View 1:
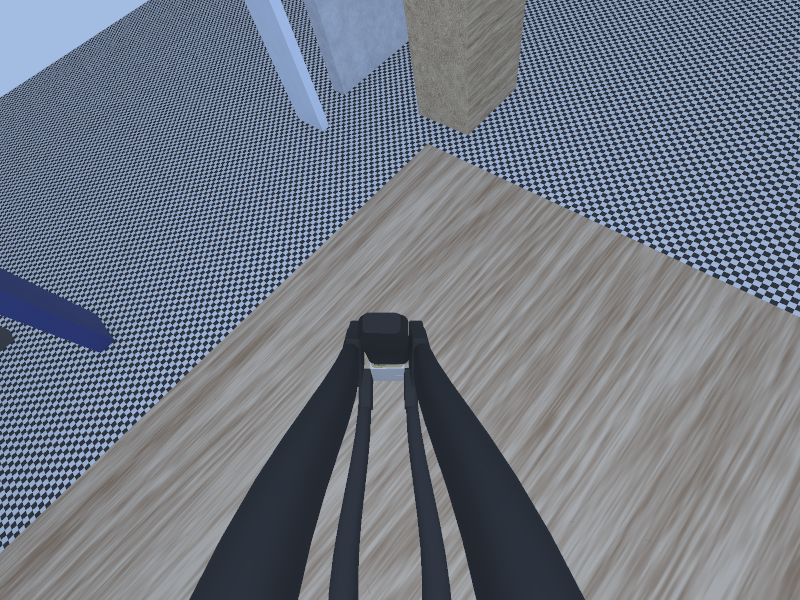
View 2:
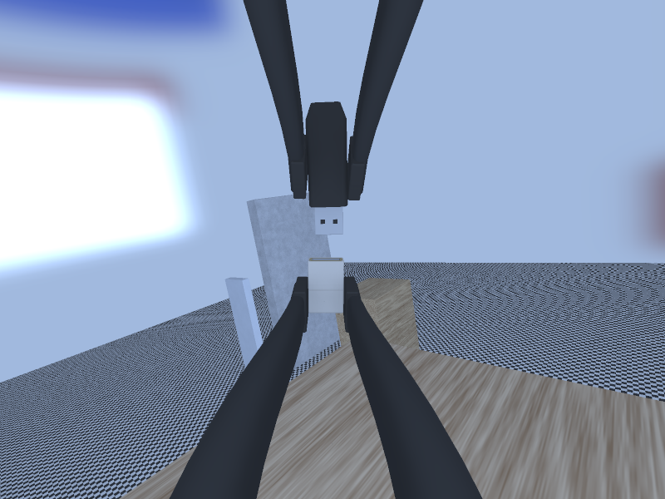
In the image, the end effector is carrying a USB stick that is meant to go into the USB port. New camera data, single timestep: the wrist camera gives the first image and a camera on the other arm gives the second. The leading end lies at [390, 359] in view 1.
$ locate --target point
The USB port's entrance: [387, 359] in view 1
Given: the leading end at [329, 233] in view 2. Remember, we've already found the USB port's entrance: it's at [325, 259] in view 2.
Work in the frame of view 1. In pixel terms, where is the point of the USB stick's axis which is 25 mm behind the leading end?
[386, 344]
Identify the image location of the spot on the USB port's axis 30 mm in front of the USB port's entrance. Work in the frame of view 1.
[385, 337]
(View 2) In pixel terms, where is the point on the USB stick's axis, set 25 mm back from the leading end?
[327, 174]
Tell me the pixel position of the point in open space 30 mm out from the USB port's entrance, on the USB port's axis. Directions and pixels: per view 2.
[325, 191]
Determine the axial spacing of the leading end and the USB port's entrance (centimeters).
1.2
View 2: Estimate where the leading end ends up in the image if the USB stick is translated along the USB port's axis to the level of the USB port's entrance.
[329, 260]
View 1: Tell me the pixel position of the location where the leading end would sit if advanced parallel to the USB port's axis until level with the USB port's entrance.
[390, 366]
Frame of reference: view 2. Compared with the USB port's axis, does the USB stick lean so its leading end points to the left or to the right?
Right
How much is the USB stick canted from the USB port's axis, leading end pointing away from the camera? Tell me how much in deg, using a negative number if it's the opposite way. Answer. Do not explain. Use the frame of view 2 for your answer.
5
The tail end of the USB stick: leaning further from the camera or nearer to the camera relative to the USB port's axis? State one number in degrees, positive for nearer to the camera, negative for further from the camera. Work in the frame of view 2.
5
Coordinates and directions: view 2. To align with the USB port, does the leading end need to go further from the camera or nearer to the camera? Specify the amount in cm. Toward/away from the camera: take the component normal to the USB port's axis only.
0.3 cm further
